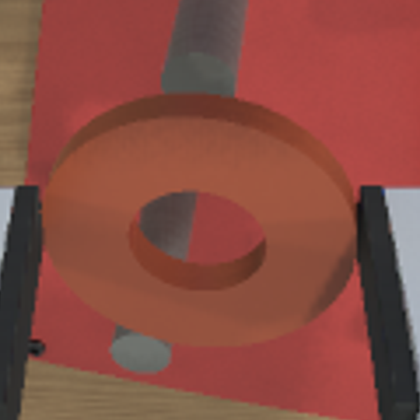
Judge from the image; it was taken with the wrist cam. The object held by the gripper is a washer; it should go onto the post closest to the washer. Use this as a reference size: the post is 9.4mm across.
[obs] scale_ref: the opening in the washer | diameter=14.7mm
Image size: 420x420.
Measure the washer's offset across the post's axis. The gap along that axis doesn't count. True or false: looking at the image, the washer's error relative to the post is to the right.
True

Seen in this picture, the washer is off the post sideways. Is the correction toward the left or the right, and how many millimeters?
Toward the left, 3 mm
